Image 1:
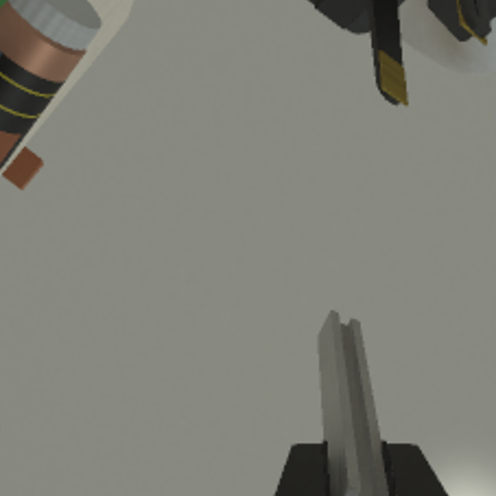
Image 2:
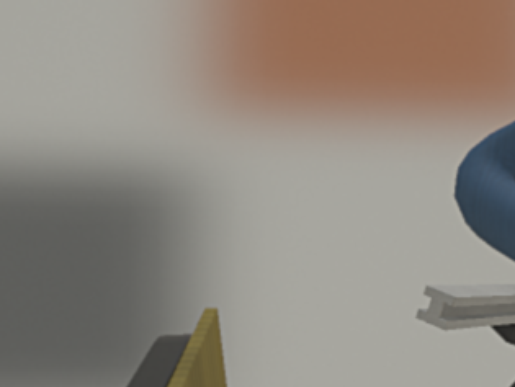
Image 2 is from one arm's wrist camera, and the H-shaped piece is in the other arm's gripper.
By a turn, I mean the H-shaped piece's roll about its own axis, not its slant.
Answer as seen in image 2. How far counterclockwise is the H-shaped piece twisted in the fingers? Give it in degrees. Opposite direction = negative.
24

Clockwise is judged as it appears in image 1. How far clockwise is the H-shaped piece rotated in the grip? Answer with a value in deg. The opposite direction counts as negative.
24

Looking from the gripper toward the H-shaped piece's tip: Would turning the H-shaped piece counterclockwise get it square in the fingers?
yes

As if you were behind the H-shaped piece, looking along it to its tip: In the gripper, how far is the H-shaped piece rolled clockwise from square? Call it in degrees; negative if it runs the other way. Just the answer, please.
24
